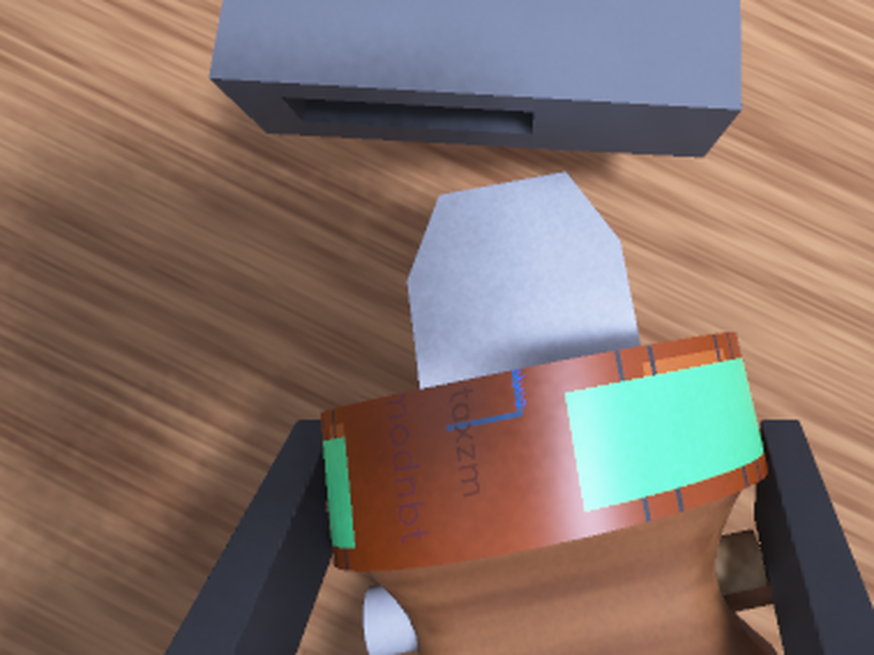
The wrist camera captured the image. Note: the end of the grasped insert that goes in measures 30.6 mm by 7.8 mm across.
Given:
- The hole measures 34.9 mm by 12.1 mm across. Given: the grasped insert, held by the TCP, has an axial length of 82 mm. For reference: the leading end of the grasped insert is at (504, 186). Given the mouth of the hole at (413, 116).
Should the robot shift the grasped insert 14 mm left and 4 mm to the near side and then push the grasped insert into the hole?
No. Swing the grasped insert's tail end 13° left and 2° to the far side, pivoting on its tip. Roll it 4° clockwise, as seen from its tail end. Then make that move, and slide it straight in.
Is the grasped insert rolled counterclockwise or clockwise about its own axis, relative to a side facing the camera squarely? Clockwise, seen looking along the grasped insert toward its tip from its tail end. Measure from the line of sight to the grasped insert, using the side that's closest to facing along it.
Counterclockwise
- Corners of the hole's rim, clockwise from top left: (281, 97), (533, 111), (532, 134), (302, 121)
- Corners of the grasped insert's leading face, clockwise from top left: (439, 195), (565, 171), (566, 178), (444, 201)
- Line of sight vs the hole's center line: 74°
